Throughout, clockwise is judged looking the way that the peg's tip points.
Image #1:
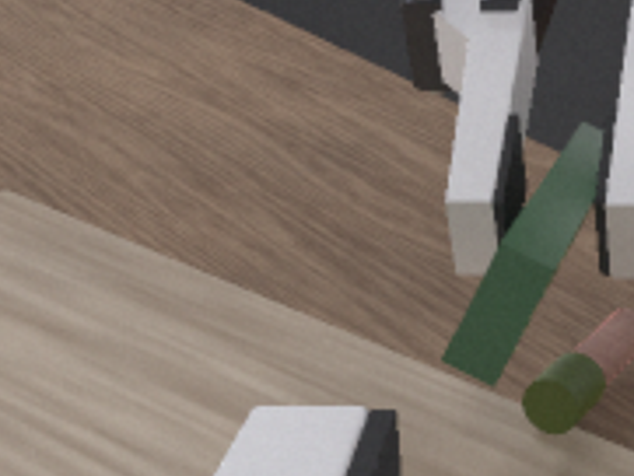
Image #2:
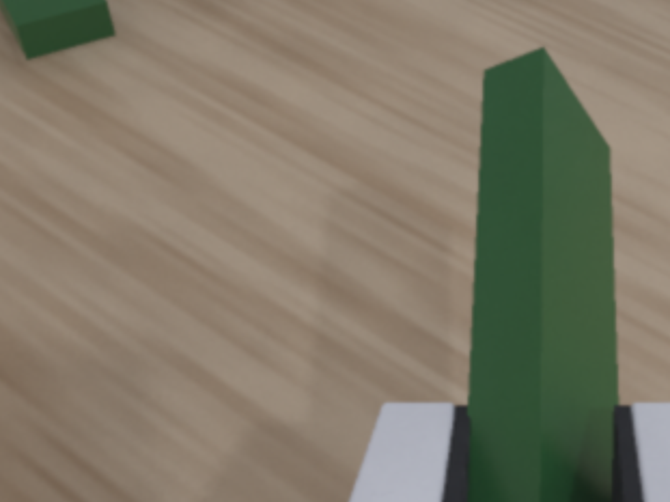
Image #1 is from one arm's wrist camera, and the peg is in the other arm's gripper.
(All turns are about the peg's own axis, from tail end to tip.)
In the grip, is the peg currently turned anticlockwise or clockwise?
anticlockwise

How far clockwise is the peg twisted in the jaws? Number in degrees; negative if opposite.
-27

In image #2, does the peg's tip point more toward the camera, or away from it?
away
